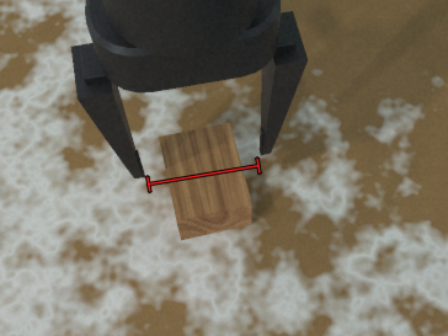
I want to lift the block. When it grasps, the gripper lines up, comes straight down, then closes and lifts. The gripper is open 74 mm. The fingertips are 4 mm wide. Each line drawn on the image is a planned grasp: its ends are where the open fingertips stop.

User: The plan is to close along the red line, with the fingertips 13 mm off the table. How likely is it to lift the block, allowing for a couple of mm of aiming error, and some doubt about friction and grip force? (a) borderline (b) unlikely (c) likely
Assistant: c
